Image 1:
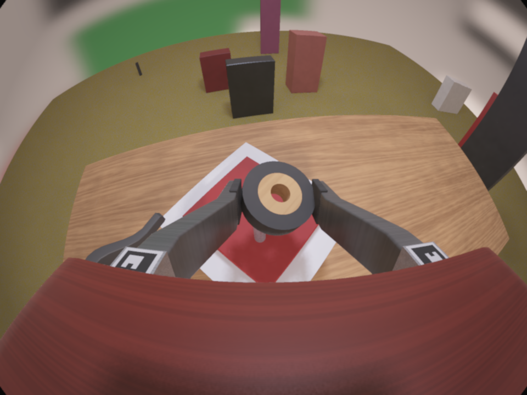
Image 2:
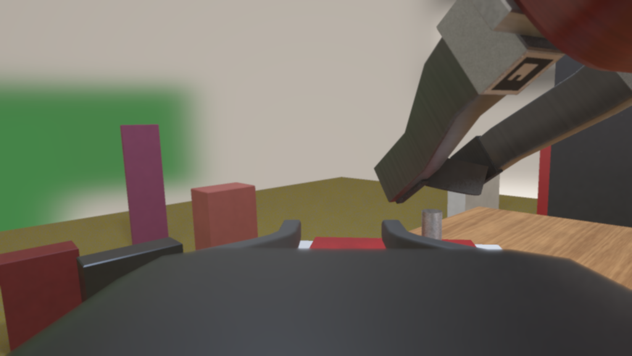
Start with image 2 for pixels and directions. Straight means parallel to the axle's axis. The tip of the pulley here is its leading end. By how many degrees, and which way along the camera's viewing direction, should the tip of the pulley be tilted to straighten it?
5° away from the camera
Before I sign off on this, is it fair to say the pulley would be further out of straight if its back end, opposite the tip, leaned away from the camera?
Yes
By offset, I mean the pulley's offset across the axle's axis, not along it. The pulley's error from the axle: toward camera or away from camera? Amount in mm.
Away from camera, 13.7 mm.
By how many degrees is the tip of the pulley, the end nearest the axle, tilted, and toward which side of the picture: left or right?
13° to the left
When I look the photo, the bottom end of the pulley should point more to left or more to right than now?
right
